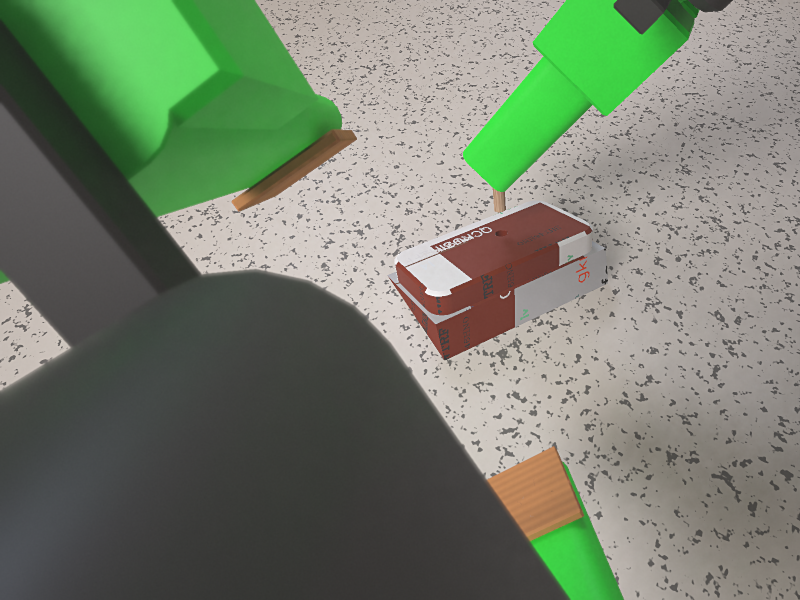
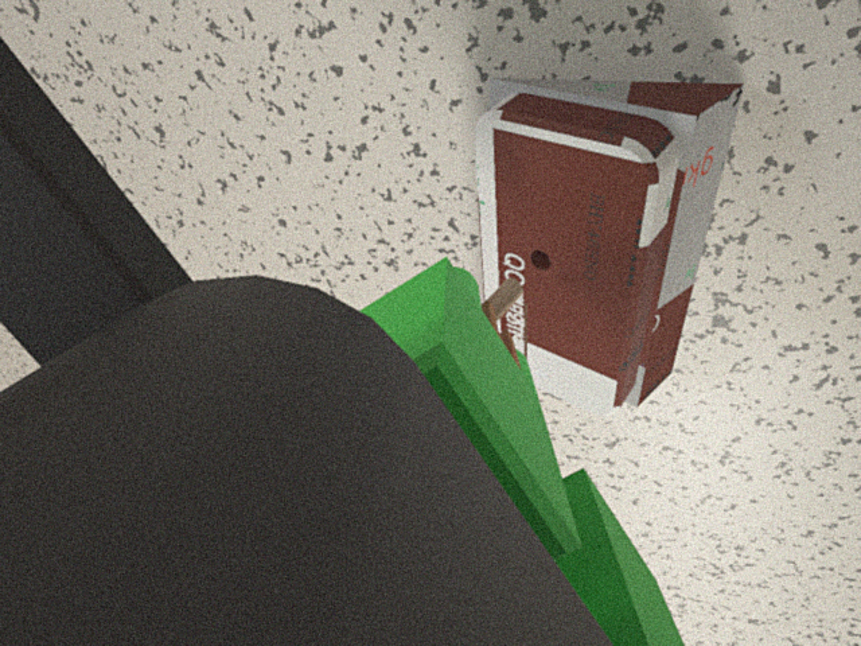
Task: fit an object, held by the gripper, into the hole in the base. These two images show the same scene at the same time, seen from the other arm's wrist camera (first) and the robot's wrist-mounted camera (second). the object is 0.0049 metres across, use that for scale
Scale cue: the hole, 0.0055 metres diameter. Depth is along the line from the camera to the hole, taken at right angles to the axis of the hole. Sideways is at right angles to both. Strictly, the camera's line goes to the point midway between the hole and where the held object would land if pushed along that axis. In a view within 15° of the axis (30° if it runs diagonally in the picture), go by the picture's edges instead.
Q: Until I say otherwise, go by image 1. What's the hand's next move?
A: It's lined up and straight, so guide it straight in.
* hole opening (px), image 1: (501, 233)
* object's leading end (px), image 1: (500, 209)
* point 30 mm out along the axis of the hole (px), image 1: (497, 167)
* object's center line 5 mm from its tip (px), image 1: (499, 198)
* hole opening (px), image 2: (540, 260)
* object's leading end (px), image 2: (514, 287)
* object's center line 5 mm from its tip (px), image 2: (501, 299)
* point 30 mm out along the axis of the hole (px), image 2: (466, 337)
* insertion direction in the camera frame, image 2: [0.61, -0.59, 0.53]
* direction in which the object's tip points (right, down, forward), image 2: [0.62, -0.59, 0.53]
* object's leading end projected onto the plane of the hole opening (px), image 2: (539, 260)
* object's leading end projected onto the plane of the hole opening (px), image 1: (501, 233)

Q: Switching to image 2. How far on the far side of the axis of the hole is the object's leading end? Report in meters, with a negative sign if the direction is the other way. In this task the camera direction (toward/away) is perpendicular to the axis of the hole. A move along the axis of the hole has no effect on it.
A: 0.0000
